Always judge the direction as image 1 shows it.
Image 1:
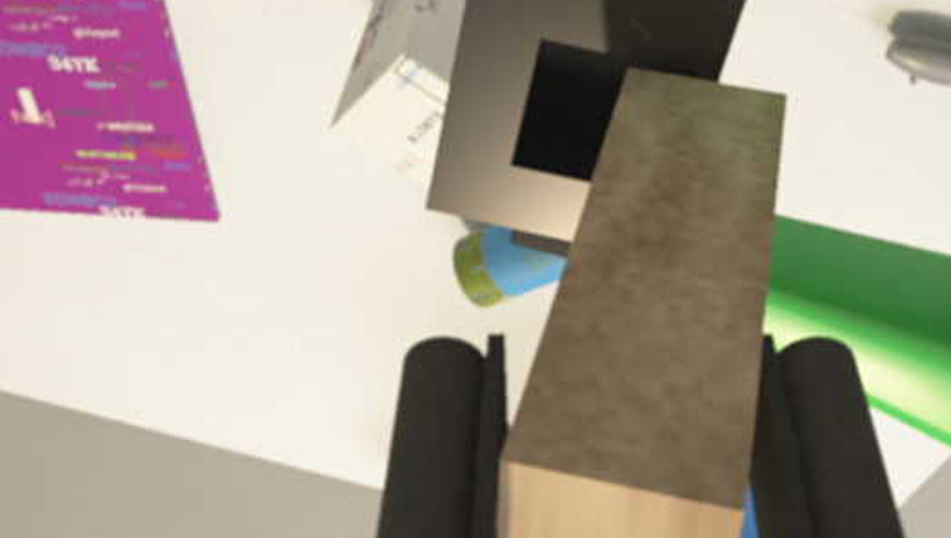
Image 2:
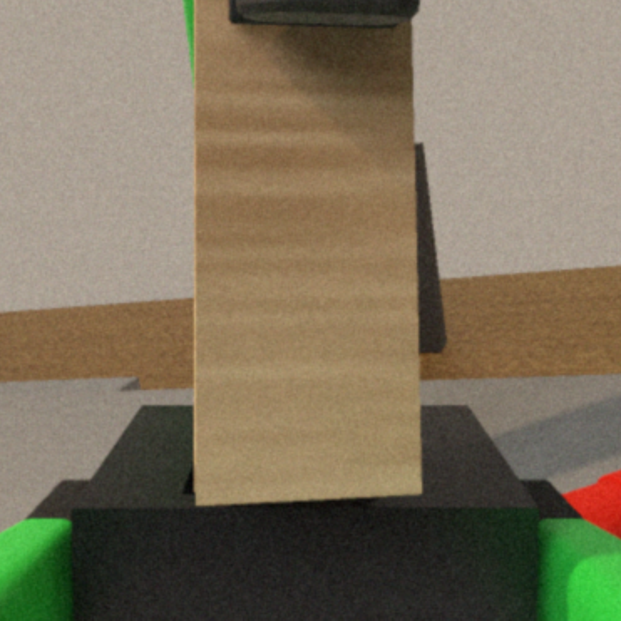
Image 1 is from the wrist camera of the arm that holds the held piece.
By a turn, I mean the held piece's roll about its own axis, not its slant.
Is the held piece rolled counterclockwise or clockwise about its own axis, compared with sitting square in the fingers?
Clockwise

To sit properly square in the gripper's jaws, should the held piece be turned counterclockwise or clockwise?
Counterclockwise
